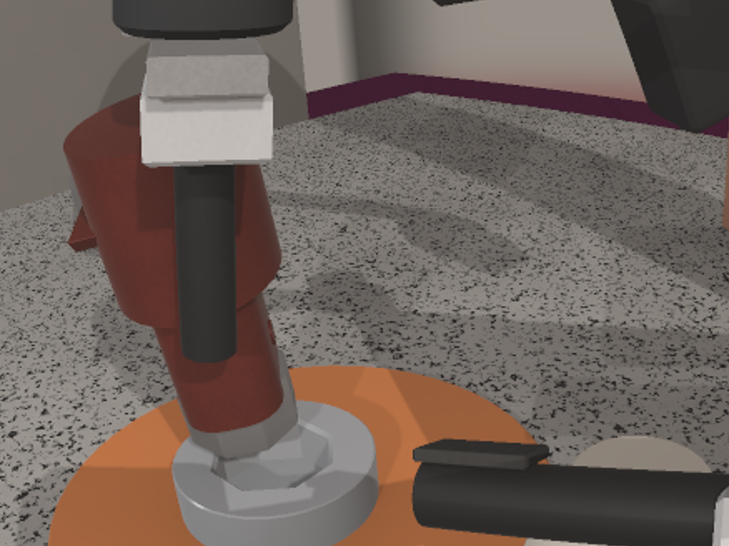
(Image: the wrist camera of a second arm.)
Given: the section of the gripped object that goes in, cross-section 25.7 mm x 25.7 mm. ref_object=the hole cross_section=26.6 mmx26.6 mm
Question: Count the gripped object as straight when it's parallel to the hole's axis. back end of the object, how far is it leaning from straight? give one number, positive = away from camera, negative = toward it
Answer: -6°
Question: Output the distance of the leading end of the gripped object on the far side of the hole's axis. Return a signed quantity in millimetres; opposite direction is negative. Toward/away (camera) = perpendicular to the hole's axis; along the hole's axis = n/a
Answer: 8.3
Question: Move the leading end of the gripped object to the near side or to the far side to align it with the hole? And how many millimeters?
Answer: 8.3 mm to the near side
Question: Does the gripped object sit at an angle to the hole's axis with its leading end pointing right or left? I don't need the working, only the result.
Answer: Right
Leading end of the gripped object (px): (246, 421)
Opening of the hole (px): (272, 452)
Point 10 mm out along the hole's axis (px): (266, 417)
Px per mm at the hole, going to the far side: 2.4
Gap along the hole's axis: 4.7 mm
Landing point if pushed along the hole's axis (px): (248, 437)
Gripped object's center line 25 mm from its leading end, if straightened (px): (230, 329)
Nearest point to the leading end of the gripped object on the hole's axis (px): (270, 436)
